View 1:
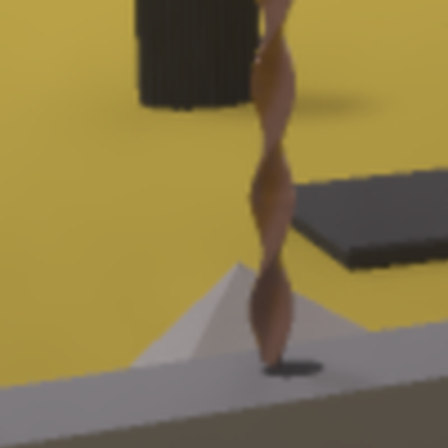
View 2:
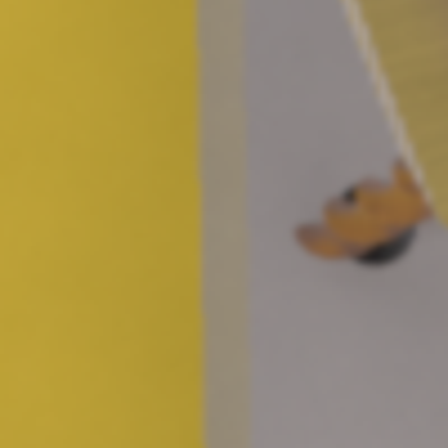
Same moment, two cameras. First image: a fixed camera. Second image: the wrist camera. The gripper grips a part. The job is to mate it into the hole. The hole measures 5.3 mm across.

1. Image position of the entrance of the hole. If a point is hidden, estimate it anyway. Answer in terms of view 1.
(293, 368)
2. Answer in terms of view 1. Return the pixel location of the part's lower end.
(270, 358)
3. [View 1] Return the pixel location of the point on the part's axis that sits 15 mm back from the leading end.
(272, 182)
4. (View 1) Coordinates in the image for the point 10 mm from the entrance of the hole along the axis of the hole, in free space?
(288, 249)
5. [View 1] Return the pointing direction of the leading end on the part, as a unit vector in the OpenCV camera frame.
[-0.02, 0.99, 0.11]
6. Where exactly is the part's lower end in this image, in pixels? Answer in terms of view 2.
(323, 237)
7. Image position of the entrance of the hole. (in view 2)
(374, 223)
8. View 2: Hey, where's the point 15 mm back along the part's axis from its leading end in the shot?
(374, 209)
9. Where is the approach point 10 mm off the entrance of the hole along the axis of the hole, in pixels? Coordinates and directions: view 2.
(397, 209)
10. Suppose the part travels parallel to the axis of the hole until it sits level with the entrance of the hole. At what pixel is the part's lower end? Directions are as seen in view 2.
(322, 237)
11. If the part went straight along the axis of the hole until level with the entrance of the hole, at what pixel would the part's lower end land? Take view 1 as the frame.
(270, 362)
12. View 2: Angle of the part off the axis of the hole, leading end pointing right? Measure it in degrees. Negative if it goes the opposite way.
-4
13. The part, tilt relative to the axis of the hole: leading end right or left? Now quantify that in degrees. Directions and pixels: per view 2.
4 degrees left
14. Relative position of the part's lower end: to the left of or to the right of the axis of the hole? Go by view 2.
Left
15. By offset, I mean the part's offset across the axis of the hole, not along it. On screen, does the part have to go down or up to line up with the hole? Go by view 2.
Up
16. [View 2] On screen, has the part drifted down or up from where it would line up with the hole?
Down
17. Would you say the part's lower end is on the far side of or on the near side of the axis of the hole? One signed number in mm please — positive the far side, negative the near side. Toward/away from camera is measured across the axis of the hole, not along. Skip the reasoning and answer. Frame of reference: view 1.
+2.7
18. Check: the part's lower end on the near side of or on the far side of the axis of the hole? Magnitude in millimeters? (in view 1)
2.7 mm to the far side
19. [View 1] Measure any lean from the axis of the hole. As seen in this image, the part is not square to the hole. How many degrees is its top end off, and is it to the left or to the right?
3 degrees, to the right
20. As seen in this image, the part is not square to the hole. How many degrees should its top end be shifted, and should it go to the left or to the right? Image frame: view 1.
3 degrees, to the left
